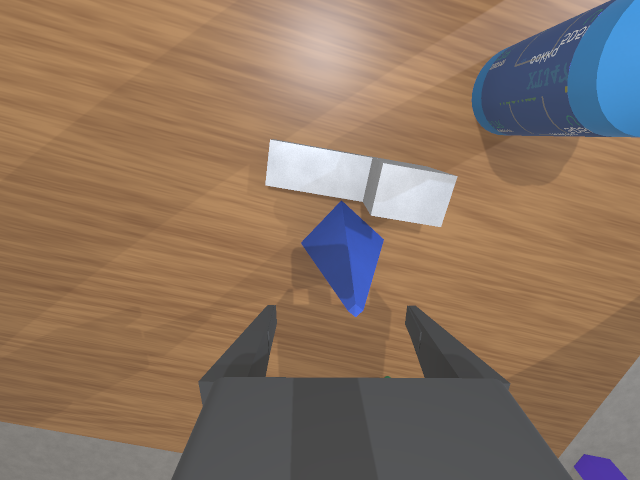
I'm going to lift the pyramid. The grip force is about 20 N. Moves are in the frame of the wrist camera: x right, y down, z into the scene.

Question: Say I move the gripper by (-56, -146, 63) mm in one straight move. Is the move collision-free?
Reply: Yes
